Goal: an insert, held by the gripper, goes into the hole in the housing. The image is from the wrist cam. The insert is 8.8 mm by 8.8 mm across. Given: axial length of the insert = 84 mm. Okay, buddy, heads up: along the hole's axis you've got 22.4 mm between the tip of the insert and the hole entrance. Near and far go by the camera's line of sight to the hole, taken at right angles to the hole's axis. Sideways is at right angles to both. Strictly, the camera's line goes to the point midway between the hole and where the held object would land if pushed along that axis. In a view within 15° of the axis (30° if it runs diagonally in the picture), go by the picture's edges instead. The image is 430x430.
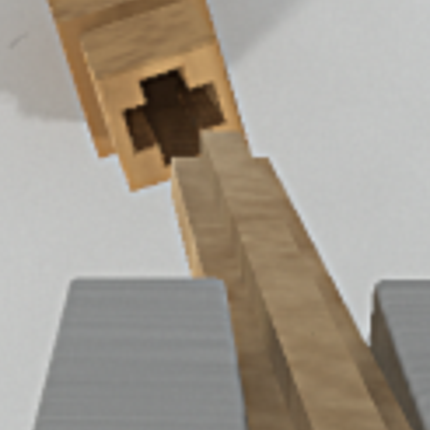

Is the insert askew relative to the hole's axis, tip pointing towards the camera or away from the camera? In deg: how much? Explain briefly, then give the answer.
If it were straight, the insert would be seen about 19° from end-on
It's seen about 14° from end-on
Its rear end leans 19 - 14 = 5° towards the camera, so its tip points away from the camera
Answer: Away, 5 deg
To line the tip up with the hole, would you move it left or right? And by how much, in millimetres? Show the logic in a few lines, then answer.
Tip at [219, 176], hole at [174, 117]
Gap along the axis ≈ 22.4 mm
Pushed straight in, it lands at [184, 114]
Its miss has a component of 10.2 px right
Scale that way ≈ 9.67 px/mm
Offset = 10.2 / 9.67 = 1.1 mm
Answer: Left, 1.1 mm
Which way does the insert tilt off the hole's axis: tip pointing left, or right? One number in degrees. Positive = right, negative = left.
2
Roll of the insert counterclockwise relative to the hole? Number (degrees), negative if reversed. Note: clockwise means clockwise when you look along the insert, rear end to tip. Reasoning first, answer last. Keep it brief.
Across its tip, its midline runs from [171, 176] to [267, 175]
Matched to the hole, that would run from [173, 189] to [265, 162]
So it's rolled about 17° clockwise
Answer: -17
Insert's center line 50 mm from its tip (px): [284, 348]
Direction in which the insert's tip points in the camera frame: [0.11, -0.23, 0.97]
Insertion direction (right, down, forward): [0.02, -0.30, 0.95]
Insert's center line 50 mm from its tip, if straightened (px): [346, 399]
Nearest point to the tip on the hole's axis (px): [208, 179]
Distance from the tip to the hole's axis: 1.1 mm
